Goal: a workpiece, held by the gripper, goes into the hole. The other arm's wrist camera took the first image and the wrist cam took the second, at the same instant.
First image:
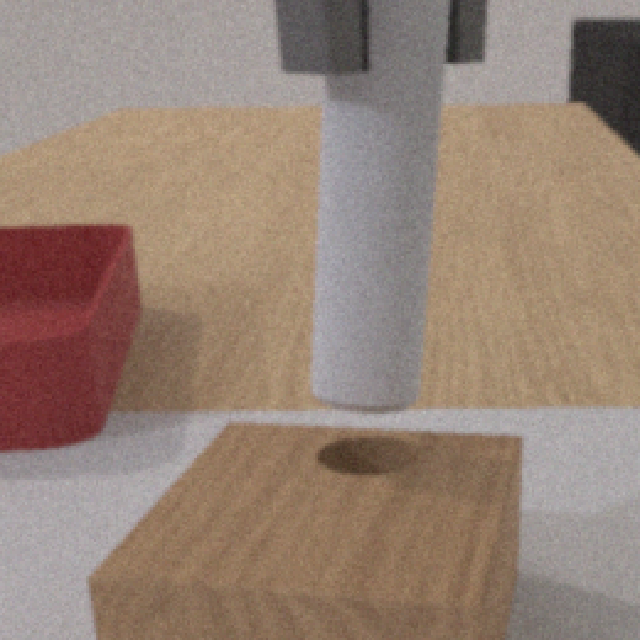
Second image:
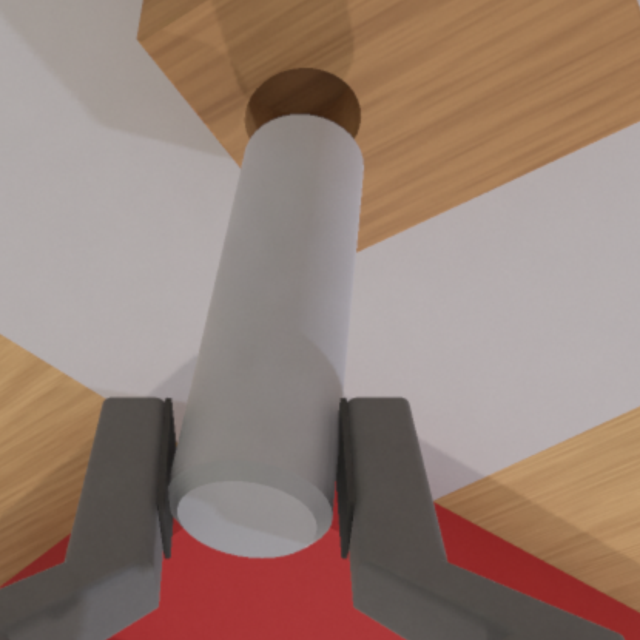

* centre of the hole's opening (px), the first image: (370, 455)
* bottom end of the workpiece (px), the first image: (364, 402)
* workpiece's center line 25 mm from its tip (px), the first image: (372, 275)
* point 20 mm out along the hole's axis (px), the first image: (367, 360)
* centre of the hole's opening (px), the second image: (302, 120)
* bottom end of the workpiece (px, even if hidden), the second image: (304, 159)
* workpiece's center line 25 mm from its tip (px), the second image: (289, 251)
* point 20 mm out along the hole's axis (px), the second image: (306, 185)
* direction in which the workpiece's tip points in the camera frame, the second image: [0.13, -0.74, 0.66]
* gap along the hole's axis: 11 mm
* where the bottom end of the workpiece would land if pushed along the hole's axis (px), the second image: (302, 125)
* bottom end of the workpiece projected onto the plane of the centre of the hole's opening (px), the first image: (366, 453)
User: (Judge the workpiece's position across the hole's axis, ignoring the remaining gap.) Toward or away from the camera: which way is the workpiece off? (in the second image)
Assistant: Away from the camera
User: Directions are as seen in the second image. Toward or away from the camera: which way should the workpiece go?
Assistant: Toward the camera
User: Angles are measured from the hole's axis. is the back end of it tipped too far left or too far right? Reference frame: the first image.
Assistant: right
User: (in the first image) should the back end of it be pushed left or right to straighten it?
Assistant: left
